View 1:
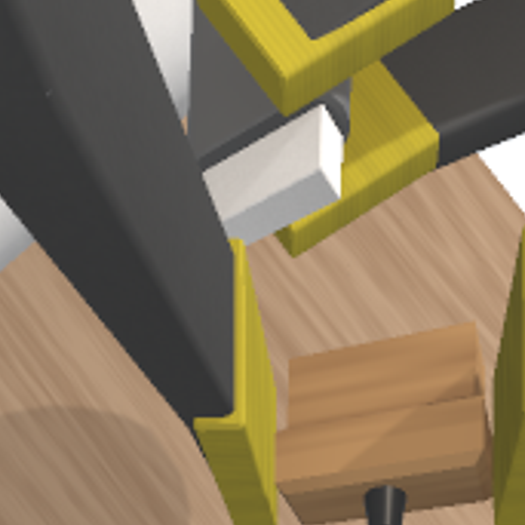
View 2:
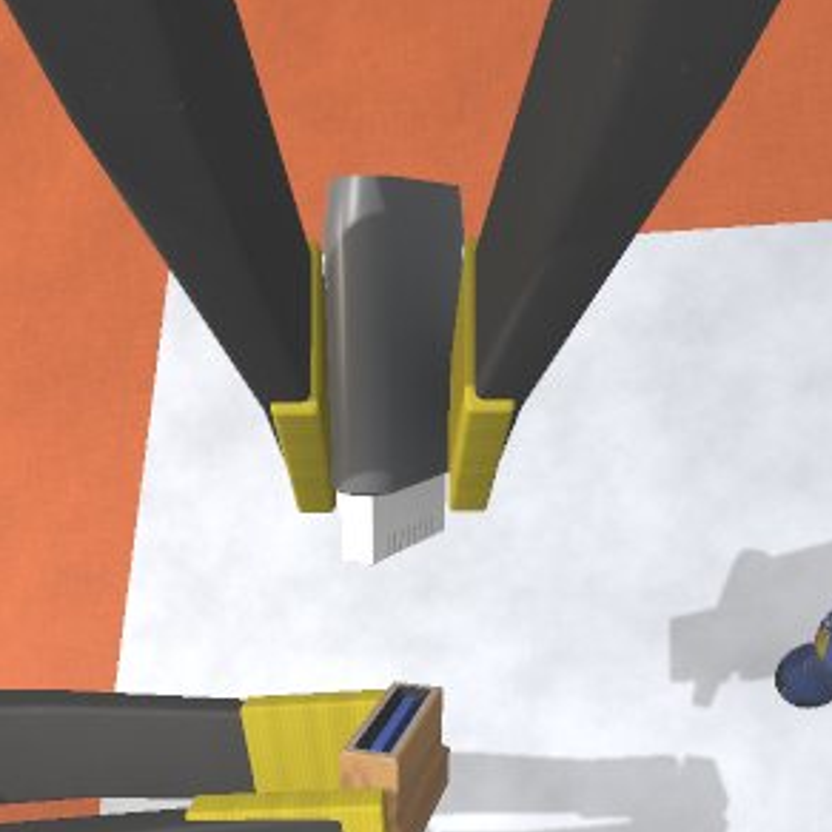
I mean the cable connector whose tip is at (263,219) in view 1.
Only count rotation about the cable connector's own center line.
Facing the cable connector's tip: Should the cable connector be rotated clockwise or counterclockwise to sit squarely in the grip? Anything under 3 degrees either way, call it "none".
Clockwise

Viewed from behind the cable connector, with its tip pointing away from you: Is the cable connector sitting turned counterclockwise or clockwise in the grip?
Clockwise
